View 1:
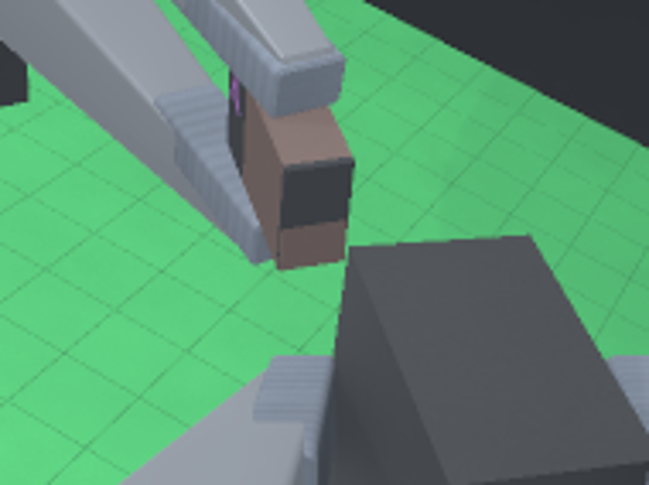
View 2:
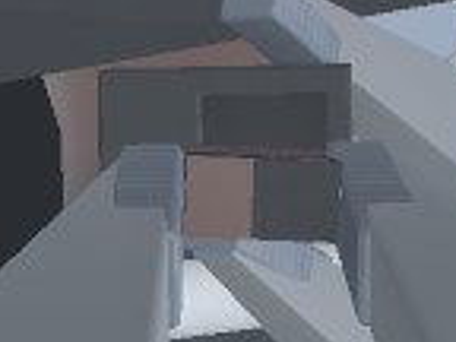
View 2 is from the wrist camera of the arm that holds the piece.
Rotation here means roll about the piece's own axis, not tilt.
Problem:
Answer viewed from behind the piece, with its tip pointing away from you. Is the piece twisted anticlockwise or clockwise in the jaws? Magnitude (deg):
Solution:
Clockwise, 3.6 degrees

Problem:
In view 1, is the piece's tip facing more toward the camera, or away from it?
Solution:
Toward
